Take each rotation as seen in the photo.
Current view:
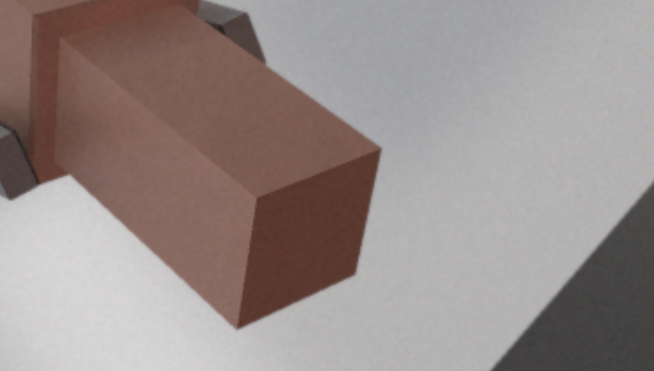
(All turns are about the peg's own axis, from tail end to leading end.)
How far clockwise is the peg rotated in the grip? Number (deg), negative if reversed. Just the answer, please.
17.2
